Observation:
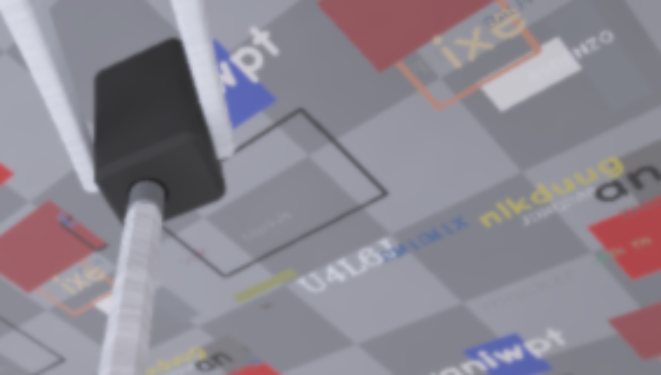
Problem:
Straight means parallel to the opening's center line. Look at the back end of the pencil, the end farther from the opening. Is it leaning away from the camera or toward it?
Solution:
Toward it

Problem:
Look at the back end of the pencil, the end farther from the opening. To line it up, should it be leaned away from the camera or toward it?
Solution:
Away

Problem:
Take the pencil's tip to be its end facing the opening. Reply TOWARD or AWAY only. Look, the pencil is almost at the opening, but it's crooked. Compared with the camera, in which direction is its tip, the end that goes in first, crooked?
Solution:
AWAY

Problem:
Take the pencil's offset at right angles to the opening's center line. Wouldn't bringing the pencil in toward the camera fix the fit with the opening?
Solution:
No

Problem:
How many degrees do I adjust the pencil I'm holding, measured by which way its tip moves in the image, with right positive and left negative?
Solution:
-6°

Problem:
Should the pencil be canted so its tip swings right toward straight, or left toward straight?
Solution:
Left
